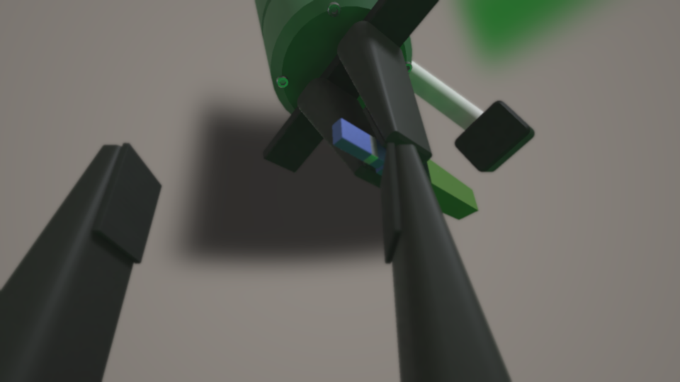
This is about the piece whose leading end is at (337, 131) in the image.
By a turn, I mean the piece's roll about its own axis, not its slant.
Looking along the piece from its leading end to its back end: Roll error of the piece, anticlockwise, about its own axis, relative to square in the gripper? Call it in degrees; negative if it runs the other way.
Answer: -16
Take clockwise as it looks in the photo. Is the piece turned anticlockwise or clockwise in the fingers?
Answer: clockwise
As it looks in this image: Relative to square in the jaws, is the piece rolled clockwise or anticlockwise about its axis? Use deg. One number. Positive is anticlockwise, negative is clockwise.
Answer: -16
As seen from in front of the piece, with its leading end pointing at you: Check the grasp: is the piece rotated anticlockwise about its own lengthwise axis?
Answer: no
